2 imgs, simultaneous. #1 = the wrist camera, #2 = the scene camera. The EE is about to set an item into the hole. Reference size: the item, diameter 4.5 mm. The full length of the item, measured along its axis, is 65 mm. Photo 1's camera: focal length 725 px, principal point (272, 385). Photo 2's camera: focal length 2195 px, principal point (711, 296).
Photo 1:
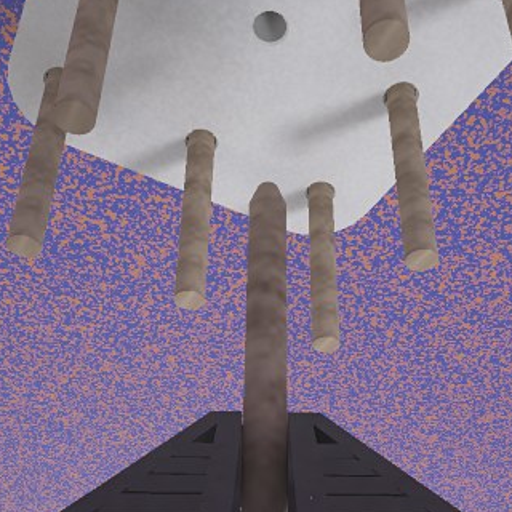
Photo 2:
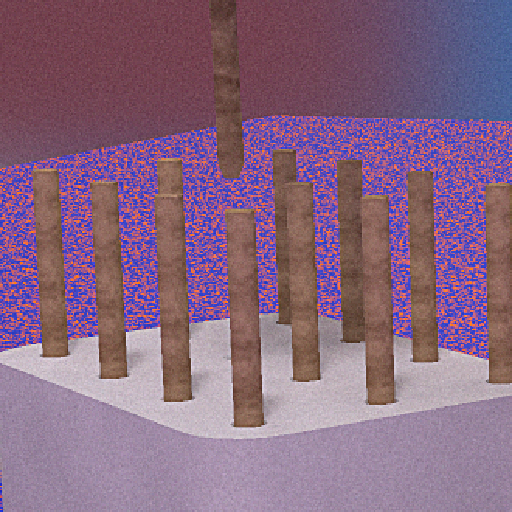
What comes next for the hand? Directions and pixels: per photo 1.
It's lined up and straight, so slide it straight in.
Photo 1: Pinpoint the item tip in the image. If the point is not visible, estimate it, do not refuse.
(267, 189)
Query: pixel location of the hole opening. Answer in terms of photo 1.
(269, 28)
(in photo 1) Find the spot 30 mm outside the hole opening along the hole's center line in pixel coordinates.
(267, 178)
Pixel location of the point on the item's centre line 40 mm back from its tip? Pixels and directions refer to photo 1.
(264, 499)
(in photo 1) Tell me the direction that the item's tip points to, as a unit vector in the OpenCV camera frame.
[0.00, -0.87, 0.50]
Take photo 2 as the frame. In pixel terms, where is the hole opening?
(239, 356)
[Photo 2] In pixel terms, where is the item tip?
(231, 178)
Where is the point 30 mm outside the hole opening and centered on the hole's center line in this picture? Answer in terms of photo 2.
(231, 189)
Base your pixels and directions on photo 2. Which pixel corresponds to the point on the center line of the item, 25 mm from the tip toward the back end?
(224, 34)
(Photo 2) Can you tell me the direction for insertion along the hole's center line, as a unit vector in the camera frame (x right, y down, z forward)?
[0.00, 0.98, 0.17]
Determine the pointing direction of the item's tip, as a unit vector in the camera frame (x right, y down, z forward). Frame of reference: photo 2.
[0.01, 0.99, 0.17]
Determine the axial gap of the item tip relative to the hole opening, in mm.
32.0 mm
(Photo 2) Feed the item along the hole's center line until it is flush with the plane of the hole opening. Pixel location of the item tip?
(239, 357)
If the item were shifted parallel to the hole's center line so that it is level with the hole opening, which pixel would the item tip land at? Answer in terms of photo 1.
(269, 28)
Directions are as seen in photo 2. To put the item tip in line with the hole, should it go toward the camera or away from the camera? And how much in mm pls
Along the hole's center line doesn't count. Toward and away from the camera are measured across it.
0.0 mm
